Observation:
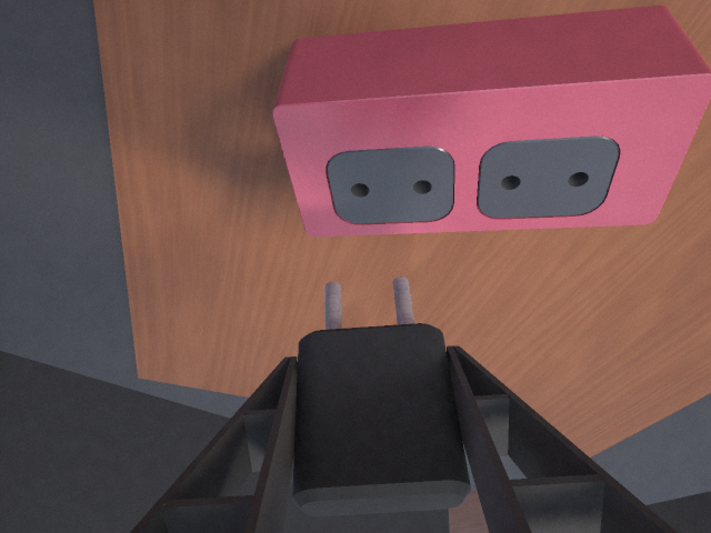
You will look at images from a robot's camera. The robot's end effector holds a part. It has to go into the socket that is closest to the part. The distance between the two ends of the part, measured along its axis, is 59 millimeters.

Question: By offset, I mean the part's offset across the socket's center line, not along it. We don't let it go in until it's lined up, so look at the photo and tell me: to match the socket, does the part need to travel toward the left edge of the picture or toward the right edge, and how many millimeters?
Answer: Toward the right edge, 5.8 mm
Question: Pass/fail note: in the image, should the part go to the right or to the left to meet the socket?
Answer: To the right
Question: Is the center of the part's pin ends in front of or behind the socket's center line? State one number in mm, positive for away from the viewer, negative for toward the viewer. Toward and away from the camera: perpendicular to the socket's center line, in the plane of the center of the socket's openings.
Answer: 8.6
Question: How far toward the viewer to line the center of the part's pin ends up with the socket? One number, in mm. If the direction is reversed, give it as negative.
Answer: 8.6
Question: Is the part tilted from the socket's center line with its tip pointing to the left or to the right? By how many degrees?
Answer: left, 6 degrees
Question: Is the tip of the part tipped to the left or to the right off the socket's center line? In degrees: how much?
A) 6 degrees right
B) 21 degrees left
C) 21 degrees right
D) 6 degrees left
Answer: D
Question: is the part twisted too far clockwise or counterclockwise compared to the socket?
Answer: clockwise
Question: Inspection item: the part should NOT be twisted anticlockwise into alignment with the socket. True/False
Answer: False
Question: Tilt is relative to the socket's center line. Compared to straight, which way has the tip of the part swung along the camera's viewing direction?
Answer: Away from the camera
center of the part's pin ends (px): (366, 282)
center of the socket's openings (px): (391, 188)
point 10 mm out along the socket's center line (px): (390, 211)
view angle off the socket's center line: 42 degrees
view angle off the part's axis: 51 degrees
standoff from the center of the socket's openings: 30.0 mm
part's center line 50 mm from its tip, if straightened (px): (354, 463)
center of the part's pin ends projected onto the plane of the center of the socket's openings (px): (371, 208)
